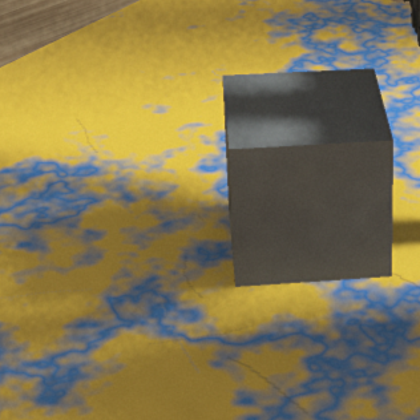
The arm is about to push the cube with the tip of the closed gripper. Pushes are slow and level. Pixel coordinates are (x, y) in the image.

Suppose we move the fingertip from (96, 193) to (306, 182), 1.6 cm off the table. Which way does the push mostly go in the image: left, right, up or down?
right

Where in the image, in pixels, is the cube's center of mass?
(306, 175)

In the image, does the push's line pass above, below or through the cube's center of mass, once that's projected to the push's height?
Through it

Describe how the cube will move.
It slides along with almost no turn.
